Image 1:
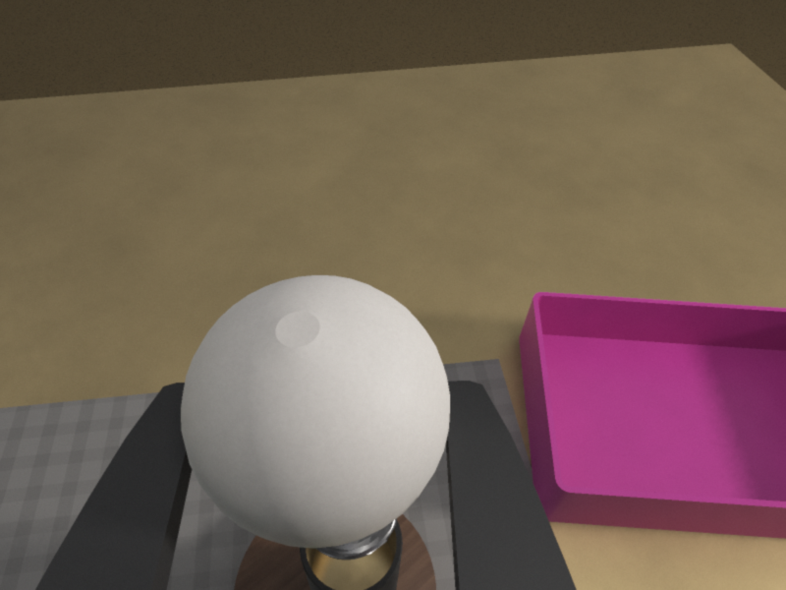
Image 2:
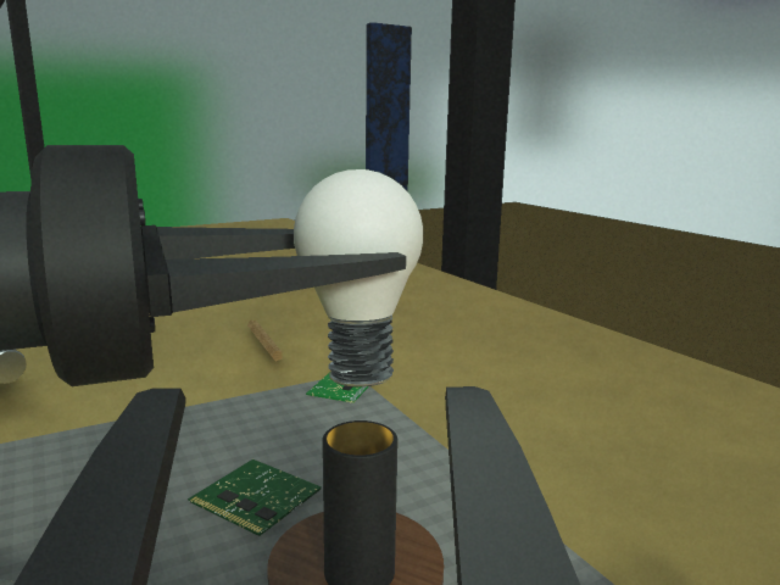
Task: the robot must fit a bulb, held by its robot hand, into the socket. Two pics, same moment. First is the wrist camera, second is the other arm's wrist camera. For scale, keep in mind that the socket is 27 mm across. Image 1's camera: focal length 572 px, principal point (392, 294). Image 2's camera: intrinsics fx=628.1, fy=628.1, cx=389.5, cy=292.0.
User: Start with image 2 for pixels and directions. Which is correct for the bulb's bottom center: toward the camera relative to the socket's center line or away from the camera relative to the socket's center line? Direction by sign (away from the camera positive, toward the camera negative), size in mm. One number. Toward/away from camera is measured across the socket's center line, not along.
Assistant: 0.0
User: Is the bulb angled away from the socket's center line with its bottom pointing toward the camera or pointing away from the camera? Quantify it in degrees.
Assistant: Toward, 4.0°
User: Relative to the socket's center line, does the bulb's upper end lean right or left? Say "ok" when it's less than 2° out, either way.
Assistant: ok
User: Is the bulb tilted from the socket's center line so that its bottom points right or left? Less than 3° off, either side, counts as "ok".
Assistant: ok
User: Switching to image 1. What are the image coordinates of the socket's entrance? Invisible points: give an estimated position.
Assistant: (351, 542)
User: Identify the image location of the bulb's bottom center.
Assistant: (349, 510)
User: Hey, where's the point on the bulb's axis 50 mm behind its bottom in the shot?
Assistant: (323, 420)
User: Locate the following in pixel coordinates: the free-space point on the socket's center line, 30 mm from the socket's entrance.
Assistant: (348, 506)
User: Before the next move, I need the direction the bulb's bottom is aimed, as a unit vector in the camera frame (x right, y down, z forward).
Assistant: [0.04, 0.64, 0.77]
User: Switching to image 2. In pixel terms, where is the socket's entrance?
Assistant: (360, 437)
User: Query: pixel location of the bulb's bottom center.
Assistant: (361, 376)
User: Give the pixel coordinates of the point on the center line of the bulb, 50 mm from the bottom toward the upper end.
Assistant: (359, 250)
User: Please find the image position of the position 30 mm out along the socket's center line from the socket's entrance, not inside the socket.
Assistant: (360, 369)
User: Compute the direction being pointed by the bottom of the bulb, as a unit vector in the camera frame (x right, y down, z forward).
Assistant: [0.01, 0.98, 0.21]
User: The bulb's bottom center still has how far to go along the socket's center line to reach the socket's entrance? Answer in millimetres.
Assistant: 27.0 mm
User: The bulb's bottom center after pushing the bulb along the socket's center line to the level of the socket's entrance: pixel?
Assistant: (360, 437)
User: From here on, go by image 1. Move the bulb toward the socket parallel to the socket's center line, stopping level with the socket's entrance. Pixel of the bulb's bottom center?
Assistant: (351, 541)
